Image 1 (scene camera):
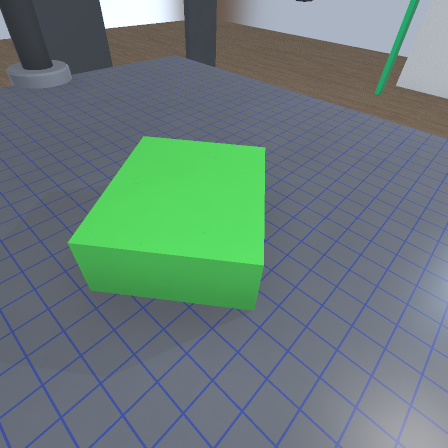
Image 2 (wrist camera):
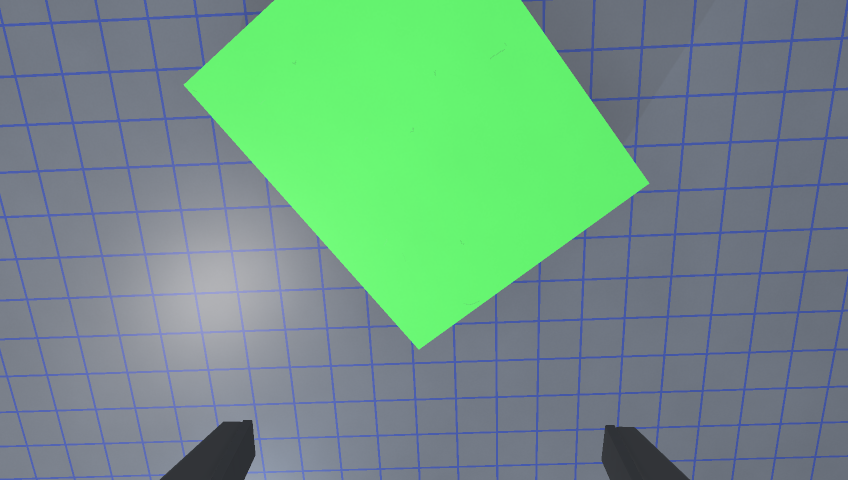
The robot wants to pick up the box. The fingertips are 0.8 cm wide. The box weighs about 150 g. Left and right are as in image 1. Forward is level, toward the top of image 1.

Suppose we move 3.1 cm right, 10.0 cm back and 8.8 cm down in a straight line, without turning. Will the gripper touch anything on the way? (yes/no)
no
